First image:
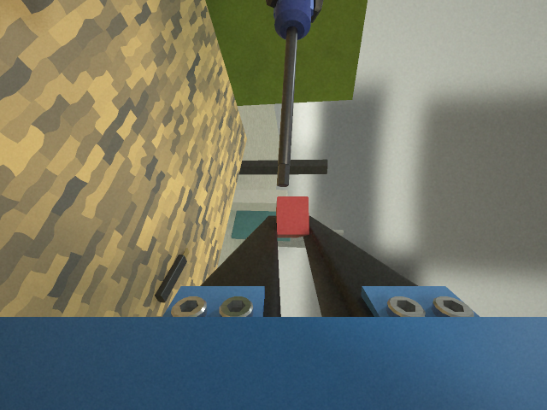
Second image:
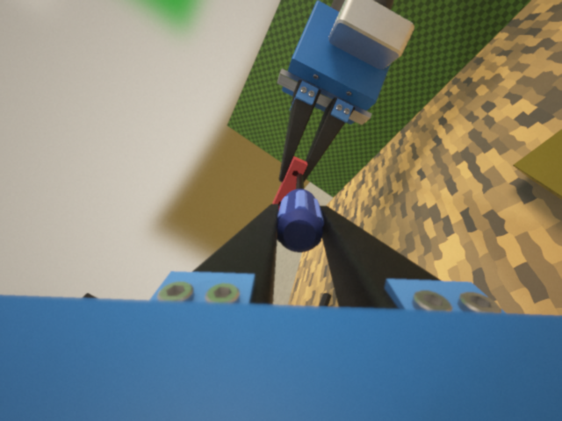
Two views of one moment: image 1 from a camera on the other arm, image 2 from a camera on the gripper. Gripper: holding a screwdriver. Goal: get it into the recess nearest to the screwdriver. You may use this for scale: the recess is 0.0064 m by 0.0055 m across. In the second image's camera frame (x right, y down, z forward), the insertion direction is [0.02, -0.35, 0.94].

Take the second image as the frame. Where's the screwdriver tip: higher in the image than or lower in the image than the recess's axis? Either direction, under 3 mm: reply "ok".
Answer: ok
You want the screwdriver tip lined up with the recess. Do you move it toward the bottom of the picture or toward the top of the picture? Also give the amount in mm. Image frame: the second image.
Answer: up, 0.8 mm
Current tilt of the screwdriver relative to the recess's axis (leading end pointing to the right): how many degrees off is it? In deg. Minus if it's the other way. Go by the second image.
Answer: +3
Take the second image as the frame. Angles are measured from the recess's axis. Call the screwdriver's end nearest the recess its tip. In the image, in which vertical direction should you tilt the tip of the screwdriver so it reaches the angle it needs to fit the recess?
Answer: Up
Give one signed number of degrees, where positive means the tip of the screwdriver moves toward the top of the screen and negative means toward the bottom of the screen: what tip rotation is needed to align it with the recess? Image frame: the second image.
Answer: 2
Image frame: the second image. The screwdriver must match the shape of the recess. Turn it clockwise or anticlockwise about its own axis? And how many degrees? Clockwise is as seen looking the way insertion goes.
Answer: Hard to tell from this view: probably between 34° clockwise and 2° anticlockwise. A closer look or another angle would help.
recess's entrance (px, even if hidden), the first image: (290, 201)
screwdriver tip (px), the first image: (282, 186)
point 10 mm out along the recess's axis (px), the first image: (290, 180)
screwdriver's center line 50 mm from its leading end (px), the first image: (288, 89)
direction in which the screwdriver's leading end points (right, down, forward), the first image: [-0.07, 0.99, -0.15]
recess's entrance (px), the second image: (295, 173)
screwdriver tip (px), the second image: (300, 176)
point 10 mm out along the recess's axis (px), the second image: (296, 176)
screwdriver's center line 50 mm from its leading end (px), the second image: (299, 189)
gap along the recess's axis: 7.1 mm
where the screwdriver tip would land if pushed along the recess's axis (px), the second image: (299, 174)
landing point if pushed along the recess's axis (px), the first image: (282, 200)
